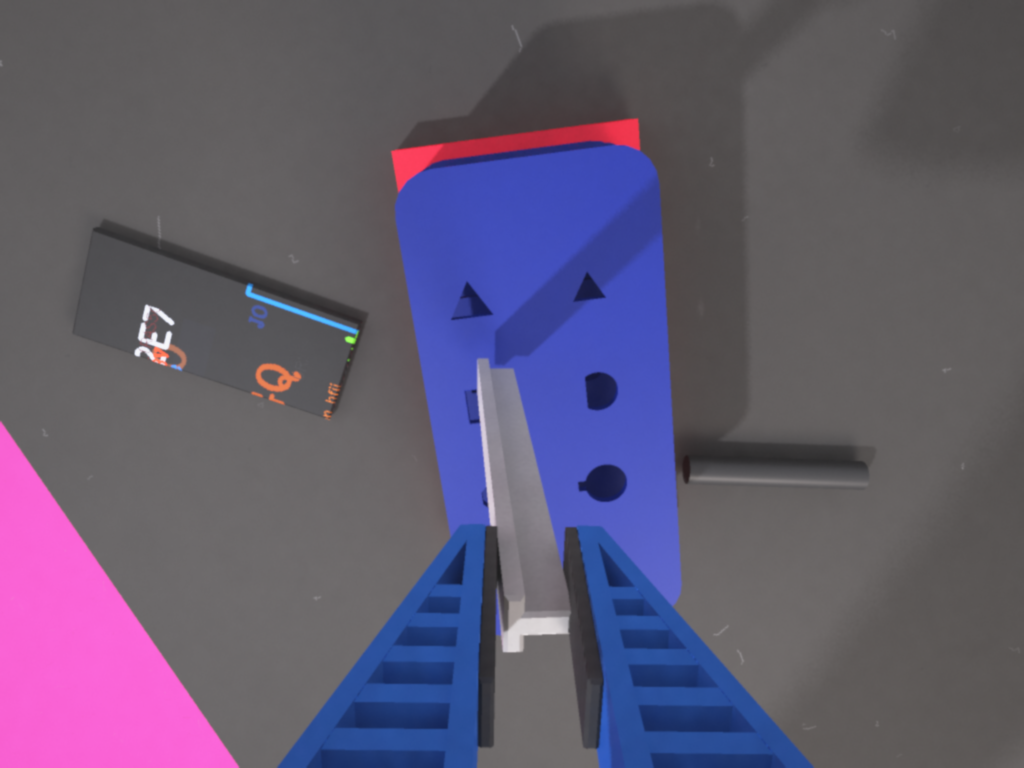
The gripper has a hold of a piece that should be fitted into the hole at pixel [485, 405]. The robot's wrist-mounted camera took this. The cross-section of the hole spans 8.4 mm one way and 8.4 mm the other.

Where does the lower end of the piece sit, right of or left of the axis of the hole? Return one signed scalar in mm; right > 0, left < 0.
2
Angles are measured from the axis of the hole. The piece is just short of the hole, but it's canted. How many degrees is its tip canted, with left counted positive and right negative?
+3°
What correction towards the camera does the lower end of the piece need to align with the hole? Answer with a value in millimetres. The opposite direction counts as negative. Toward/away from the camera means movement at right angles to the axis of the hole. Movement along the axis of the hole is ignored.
-10
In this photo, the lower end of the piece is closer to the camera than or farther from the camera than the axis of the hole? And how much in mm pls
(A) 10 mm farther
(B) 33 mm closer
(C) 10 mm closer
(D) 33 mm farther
C
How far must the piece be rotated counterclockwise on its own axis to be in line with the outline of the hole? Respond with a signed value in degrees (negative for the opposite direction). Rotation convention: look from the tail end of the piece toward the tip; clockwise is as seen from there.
8
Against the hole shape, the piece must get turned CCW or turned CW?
CCW
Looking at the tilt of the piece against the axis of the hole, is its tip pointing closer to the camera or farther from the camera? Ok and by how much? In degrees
closer, 1°
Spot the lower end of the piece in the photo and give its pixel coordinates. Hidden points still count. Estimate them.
(495, 374)
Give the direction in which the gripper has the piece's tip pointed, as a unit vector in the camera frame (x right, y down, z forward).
[-0.08, -0.35, 0.94]
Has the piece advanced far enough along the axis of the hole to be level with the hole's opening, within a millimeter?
no
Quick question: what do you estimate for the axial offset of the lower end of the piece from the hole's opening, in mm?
6 mm
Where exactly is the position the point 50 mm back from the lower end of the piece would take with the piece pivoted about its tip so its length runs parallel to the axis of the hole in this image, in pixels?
(496, 475)
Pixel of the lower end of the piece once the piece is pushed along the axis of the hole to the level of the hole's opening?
(495, 366)
